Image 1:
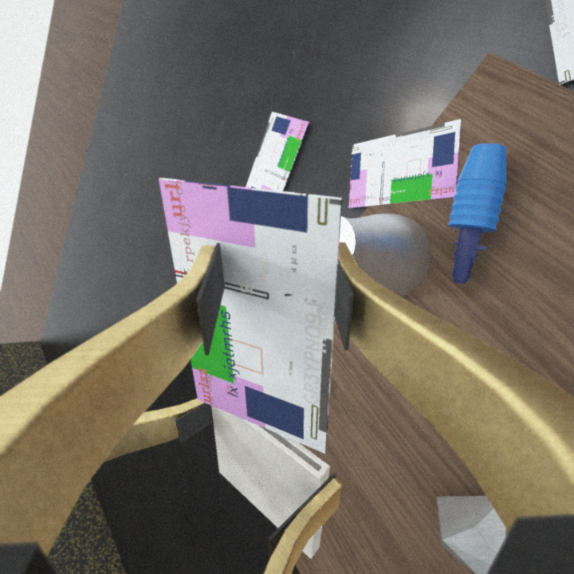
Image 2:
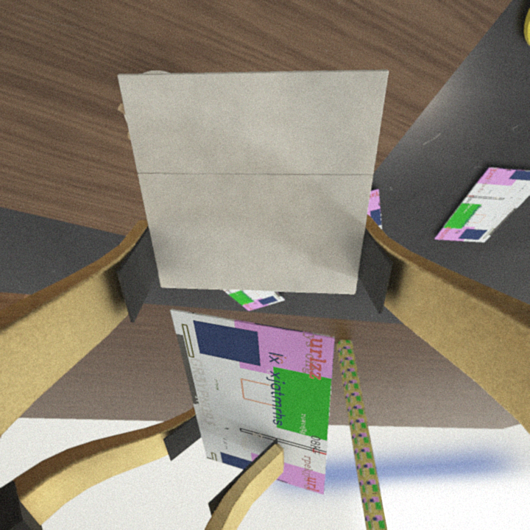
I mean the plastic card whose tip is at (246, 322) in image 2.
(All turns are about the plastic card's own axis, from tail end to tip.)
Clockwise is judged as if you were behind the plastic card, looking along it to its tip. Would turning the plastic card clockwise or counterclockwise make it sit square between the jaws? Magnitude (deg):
counterclockwise, 29.3 degrees
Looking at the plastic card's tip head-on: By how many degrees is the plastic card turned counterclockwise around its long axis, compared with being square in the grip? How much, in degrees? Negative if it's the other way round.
29.3
